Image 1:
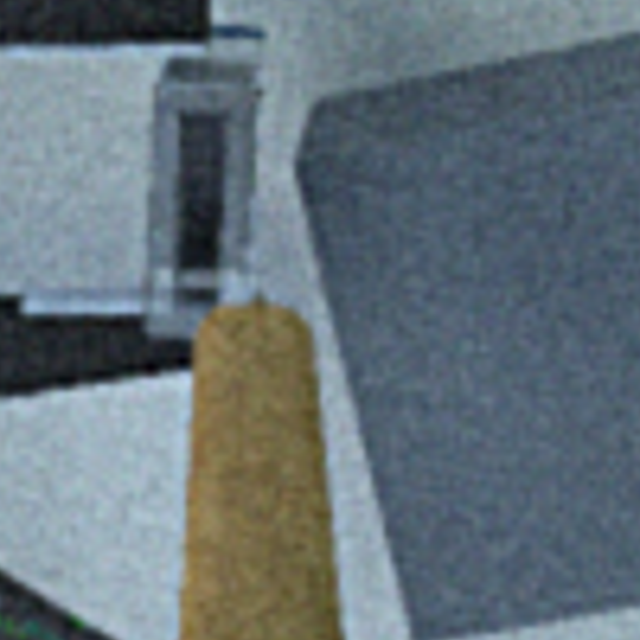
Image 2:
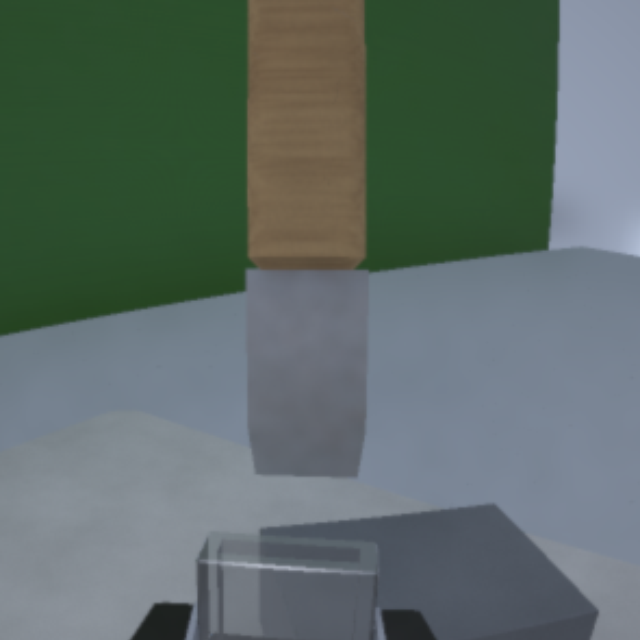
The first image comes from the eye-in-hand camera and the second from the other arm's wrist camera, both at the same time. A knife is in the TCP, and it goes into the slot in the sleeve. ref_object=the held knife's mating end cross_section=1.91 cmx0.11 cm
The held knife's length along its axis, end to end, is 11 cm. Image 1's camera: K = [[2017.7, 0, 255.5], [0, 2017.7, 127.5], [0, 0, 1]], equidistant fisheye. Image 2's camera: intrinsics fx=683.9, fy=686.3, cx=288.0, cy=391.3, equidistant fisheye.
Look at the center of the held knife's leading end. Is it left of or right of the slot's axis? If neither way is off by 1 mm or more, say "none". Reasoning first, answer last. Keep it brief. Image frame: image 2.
Tip at (306, 476), slot at (289, 551)
Gap along the axis ≈ 11.1 mm
Pushed straight in, it lands at (303, 536)
Its miss has a component of 13.8 px right
Scale that way ≈ 5.99 px/mm
Offset = 13.8 / 5.99 = 2.3 mm
Answer: right
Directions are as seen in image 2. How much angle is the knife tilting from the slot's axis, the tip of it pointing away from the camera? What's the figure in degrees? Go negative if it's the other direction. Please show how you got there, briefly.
If it were straight, the knife would be seen about 69° from end-on
It's seen about 71° from end-on
Its tail end leans 71 - 69 = 2° farther from the camera, so its tip points closer to the camera
Answer: -2
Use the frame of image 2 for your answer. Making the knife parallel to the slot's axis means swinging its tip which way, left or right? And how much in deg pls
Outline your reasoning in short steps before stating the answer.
Tip at (306, 476)
50 mm back along its center line: (307, 164)
If it were straight, that would be at (317, 163)
The difference has a component of 10.1 px left
At about 6.52 px/mm, that's 10.1 / 6.52 = 1.5 mm
Its tail end leans asin(1.5 / 50) = 2° that way, so its tip points right
Answer: 2° left
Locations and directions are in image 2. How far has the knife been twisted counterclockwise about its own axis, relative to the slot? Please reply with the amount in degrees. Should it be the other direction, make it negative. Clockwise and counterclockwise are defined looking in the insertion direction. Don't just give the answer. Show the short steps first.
Across its tip, its midline runs from (256, 474) to (356, 477)
Matched to the slot, that would run from (256, 474) to (356, 477)
So it's rolled about 0°
Answer: 0
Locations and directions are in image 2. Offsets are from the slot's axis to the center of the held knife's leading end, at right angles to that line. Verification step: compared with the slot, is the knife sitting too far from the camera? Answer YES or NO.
YES
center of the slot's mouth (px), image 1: (199, 214)
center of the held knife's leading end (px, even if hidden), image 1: (249, 270)
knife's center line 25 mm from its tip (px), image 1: (250, 358)
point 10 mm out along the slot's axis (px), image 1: (194, 246)
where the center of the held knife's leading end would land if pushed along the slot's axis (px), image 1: (252, 235)
